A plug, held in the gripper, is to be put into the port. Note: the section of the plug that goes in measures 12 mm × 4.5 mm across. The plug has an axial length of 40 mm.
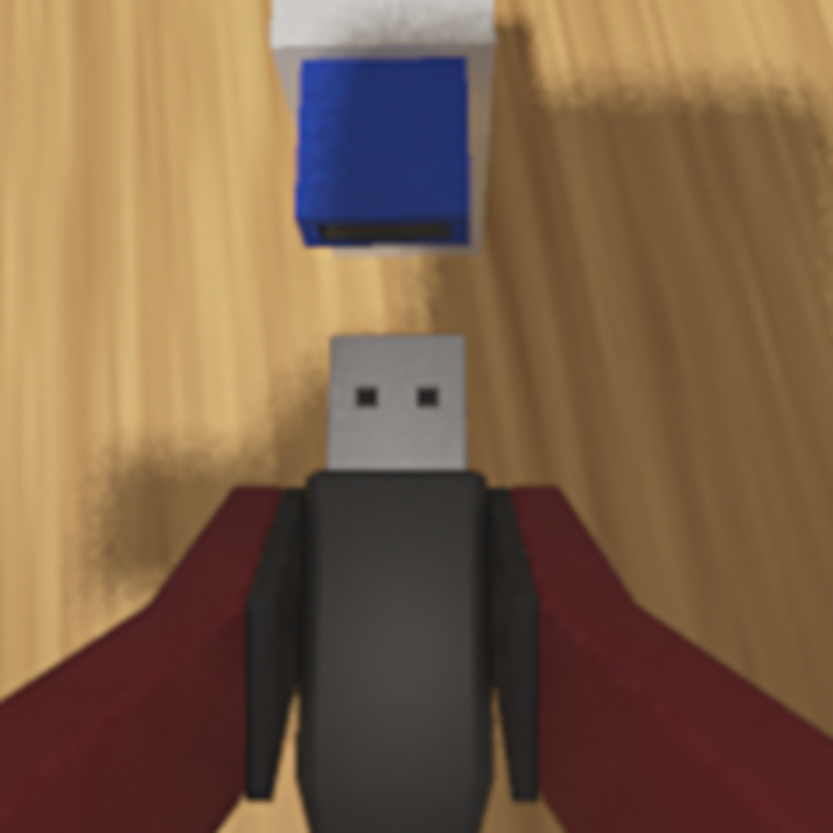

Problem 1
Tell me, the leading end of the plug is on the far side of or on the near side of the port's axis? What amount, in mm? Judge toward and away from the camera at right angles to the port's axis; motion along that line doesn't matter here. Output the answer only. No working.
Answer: Far side, 0.7 mm

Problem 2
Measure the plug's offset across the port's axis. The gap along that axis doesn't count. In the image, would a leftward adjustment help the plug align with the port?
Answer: Yes

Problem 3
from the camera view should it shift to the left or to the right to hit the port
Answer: to the left

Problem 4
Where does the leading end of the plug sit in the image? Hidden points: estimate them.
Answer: [397, 339]

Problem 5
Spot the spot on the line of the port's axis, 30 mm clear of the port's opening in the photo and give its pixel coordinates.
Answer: [381, 576]

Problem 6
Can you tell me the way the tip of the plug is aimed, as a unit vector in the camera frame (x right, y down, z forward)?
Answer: [0.00, -0.90, 0.43]

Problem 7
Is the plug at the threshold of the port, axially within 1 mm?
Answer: No

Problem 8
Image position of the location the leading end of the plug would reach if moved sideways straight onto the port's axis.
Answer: [383, 337]

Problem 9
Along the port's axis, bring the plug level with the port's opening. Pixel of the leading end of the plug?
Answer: [398, 234]
